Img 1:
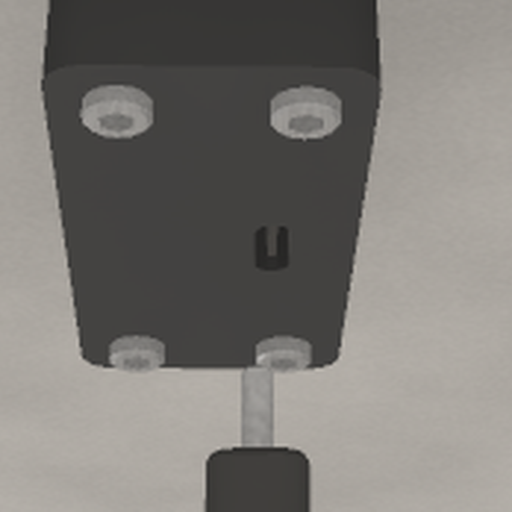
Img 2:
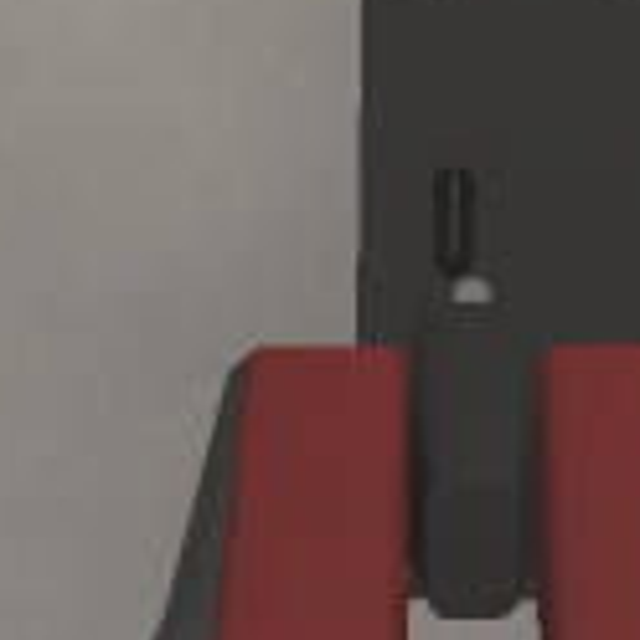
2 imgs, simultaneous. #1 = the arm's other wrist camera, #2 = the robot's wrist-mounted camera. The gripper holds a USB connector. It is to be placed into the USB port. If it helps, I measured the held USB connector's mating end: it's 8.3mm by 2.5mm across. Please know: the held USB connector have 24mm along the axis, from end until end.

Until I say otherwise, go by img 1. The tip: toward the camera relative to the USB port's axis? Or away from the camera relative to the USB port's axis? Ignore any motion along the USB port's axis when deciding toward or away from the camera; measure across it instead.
Toward

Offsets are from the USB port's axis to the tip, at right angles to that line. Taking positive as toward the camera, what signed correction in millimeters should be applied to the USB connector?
-2 mm

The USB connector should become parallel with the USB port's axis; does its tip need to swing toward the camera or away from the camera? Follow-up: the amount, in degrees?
0°

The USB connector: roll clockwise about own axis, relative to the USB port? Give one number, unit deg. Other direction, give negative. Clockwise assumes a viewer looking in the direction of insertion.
-1
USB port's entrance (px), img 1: (272, 248)
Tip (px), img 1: (257, 383)
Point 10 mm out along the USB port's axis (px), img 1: (273, 363)
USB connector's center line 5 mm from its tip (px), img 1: (257, 446)
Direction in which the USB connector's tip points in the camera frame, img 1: [0.00, -0.77, 0.63]
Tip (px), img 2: (472, 333)
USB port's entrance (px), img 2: (453, 222)
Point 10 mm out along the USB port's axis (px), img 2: (452, 287)
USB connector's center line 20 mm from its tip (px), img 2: (472, 505)
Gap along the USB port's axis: 12 mm
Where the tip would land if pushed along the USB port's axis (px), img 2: (471, 248)
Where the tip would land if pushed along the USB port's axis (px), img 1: (256, 238)

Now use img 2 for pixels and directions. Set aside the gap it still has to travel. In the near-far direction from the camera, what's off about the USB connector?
It's too far from the camera.

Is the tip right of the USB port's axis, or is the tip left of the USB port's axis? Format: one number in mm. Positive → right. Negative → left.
1

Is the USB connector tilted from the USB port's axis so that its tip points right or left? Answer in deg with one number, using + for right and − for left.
0
